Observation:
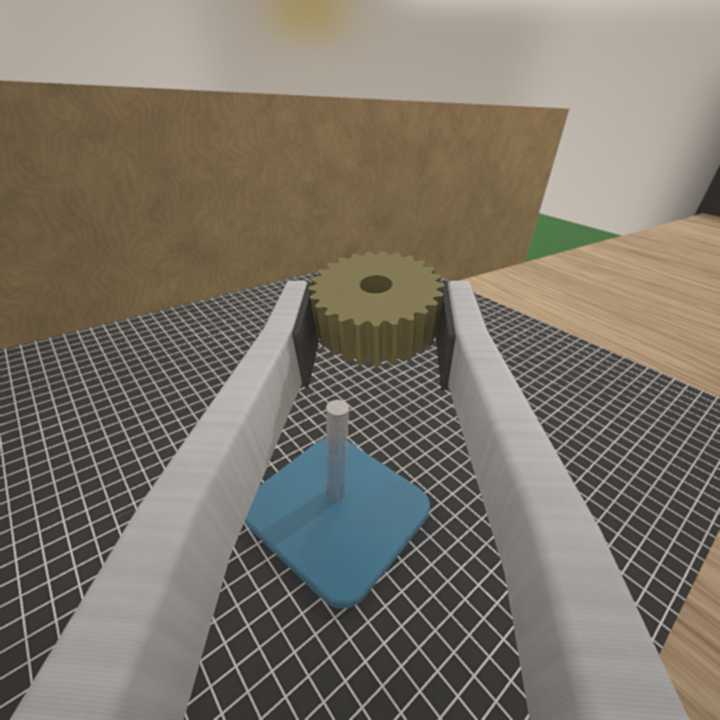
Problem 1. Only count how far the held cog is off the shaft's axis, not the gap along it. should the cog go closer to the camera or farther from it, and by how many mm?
closer to the camera, 9 mm
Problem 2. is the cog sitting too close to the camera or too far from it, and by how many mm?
too far from the camera, 9 mm
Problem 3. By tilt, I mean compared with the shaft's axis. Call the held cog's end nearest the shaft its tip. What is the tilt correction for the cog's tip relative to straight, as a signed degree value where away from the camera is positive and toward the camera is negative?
-10°
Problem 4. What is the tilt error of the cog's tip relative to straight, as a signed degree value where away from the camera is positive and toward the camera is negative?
+10°
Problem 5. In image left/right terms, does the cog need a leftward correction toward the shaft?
Yes
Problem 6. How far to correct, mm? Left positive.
13 mm
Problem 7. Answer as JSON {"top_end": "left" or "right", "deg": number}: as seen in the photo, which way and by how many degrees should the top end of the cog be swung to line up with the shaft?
{"top_end": "right", "deg": 5}
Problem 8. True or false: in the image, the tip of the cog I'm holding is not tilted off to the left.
True
